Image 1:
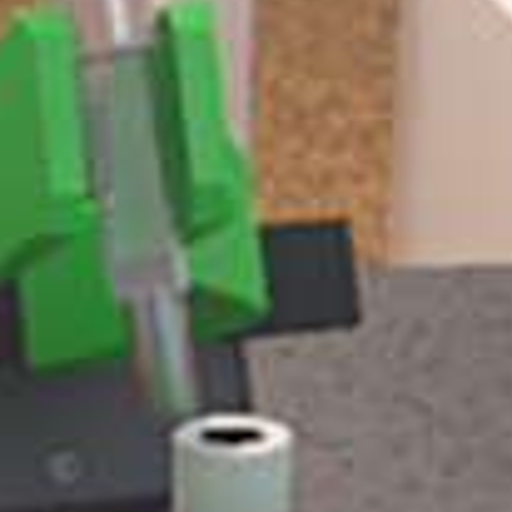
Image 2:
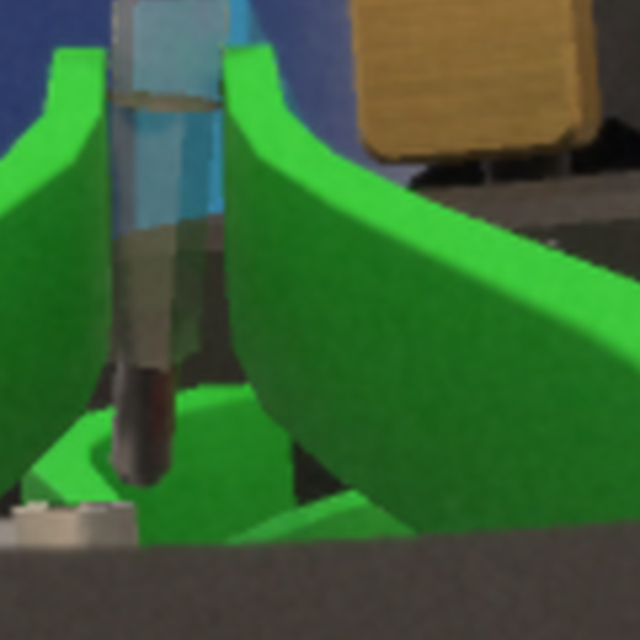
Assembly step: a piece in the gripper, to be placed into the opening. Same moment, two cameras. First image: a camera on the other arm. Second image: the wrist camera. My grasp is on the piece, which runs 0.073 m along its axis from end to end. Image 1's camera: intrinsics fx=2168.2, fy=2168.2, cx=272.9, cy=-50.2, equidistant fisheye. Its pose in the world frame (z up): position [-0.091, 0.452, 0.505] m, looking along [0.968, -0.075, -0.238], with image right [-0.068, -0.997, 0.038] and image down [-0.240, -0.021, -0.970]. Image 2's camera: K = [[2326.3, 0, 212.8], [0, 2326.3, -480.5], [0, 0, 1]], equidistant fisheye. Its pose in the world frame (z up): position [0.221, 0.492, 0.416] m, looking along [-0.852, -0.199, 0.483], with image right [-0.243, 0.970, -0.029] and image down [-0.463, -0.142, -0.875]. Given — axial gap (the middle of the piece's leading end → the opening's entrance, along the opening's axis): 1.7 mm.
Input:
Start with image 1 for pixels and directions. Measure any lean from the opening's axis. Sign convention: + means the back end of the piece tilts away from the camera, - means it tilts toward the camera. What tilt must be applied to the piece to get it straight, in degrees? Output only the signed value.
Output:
-14

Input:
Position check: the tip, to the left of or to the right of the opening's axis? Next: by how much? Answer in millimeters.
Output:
4.5 mm left

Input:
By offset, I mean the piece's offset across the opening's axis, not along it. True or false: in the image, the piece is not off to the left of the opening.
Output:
False

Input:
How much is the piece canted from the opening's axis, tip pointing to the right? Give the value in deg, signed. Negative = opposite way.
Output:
+10

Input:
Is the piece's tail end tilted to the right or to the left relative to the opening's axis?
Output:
left
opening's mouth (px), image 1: (232, 435)
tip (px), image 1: (173, 420)
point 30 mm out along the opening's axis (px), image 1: (234, 47)
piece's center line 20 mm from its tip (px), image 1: (126, 160)
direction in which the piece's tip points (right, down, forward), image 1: [0.18, 0.98, -0.13]
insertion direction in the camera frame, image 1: [-0.01, 0.99, 0.10]
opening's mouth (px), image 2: (74, 506)
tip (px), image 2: (140, 480)
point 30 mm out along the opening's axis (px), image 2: (60, 97)
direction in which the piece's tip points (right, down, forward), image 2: [-0.07, 0.99, -0.08]
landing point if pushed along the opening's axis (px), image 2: (141, 503)
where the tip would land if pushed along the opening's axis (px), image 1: (173, 442)

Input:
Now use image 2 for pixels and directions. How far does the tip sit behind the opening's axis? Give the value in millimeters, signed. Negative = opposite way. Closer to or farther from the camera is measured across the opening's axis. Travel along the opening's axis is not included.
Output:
+0.1
